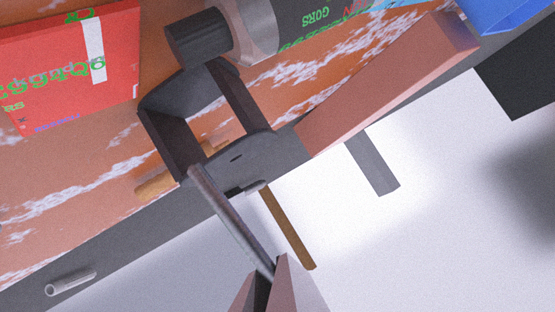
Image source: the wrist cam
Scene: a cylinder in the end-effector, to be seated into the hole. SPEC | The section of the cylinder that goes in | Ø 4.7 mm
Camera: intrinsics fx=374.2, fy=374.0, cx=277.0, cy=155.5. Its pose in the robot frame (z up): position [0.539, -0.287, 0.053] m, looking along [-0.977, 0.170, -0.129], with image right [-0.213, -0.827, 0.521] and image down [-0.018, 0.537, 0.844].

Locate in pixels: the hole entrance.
(236, 158)
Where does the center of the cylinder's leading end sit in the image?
(192, 166)
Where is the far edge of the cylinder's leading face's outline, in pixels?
(193, 167)
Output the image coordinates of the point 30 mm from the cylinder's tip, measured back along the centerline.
(258, 256)
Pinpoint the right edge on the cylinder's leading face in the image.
(197, 162)
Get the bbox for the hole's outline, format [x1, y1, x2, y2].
[229, 154, 242, 162]
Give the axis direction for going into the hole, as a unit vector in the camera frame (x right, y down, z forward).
[-0.52, -0.84, 0.13]
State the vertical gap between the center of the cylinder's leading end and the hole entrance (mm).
0 mm
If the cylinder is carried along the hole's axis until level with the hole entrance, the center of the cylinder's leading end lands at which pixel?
(191, 165)
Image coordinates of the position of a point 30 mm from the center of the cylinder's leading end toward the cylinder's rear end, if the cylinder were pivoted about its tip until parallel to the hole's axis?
(248, 262)
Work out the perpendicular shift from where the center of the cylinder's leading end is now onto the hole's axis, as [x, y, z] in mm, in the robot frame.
[-27.2, -4.2, 0.0]
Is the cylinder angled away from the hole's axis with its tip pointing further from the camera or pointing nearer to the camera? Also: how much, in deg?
further, 5°
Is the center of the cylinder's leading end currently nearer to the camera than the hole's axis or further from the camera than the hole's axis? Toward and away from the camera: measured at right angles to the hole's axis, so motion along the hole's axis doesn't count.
nearer
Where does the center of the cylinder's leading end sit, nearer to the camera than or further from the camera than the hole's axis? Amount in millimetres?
nearer, 25 mm
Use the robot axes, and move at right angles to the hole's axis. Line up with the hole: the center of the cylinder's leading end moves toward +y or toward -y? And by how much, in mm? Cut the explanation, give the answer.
-y, 4 mm
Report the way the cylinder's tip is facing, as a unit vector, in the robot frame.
[-0.05, 0.13, -0.99]
